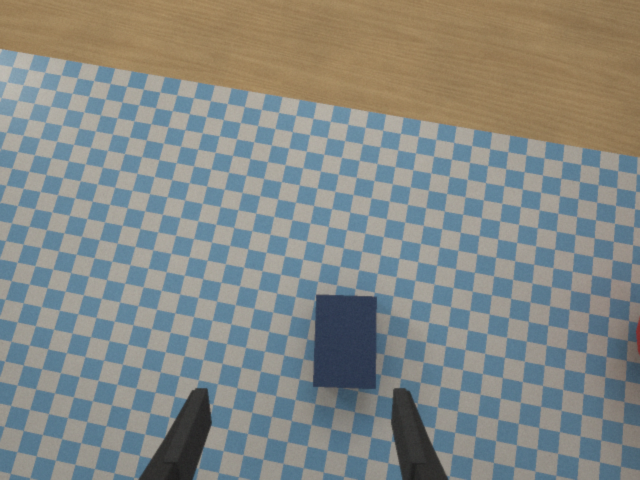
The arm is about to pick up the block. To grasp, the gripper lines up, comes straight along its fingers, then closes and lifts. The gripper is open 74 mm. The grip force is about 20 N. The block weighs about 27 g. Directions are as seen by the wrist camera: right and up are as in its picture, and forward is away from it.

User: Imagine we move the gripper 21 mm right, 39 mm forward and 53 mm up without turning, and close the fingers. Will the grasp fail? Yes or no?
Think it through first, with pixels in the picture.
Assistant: Open fingertips: (273, 269) and (420, 268)
Their height above the table: 25 mm
Way in: clear.
Between the pads: nothing. They close 5 mm to the side of it.
Answer: Yes

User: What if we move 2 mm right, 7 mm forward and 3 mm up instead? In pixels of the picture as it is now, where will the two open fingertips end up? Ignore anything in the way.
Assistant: (218, 391) and (392, 391)

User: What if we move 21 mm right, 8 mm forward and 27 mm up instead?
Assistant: (264, 334) and (437, 334)
